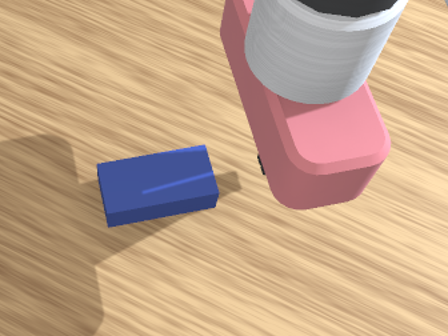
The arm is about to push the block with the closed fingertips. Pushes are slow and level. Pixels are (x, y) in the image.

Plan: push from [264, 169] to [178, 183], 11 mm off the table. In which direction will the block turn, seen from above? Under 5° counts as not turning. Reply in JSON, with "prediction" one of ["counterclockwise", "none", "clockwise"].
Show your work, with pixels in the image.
In the image, it goes mostly left.
The center of mass is at [156, 185].
The push's line passes through the center of mass.
Pushing left, through the center of mass, slides it with almost no turn.
Answer: {"prediction": "none"}
